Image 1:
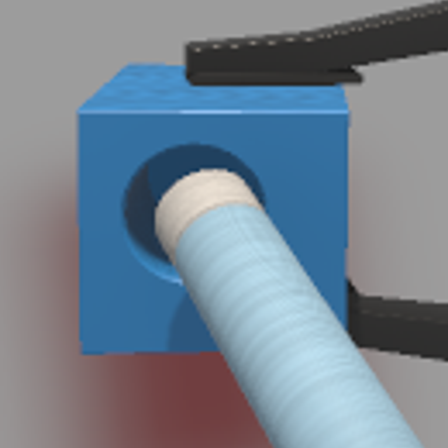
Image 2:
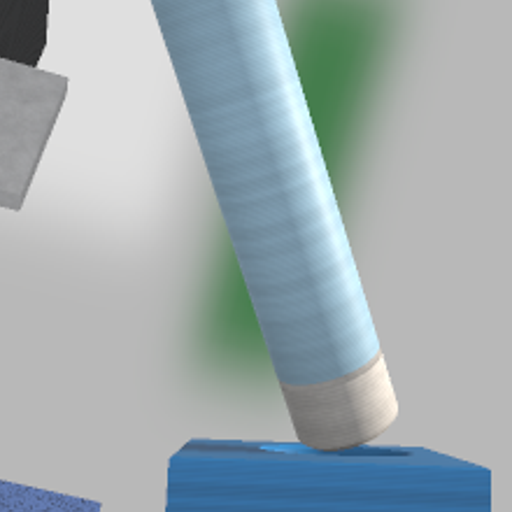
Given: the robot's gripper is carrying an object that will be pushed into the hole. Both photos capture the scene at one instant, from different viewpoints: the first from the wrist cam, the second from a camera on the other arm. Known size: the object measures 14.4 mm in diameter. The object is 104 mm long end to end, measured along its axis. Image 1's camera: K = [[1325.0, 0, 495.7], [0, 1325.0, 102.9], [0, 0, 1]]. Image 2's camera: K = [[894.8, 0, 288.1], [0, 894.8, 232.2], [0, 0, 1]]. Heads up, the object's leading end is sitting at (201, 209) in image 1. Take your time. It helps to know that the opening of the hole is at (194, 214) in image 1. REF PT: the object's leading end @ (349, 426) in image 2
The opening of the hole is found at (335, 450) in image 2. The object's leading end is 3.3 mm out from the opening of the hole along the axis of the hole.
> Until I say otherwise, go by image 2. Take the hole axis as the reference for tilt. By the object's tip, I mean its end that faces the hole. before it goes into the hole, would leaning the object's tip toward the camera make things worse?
no
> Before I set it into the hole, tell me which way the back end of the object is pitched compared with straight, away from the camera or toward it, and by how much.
Toward the camera by 25.7°
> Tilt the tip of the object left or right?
Left
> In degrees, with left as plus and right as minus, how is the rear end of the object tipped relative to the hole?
+17.7°
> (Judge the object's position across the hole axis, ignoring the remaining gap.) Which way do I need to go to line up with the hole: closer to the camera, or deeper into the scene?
Deeper into the scene.
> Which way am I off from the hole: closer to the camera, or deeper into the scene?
Closer to the camera.
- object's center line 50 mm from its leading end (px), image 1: (340, 436)
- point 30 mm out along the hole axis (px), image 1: (175, 269)
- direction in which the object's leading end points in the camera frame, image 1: [-0.49, -0.47, 0.74]
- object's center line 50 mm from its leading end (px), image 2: (236, 73)
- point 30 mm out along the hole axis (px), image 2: (342, 235)
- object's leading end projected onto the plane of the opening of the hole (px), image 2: (348, 451)
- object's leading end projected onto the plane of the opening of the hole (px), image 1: (203, 204)
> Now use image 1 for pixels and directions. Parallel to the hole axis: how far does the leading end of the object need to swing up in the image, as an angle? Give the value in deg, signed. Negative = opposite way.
-21.0
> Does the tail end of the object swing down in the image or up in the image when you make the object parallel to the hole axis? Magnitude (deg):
up, 21.0°
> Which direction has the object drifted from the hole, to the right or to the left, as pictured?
It has drifted to the right.
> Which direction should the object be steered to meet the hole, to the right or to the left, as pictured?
It should be steered to the left.
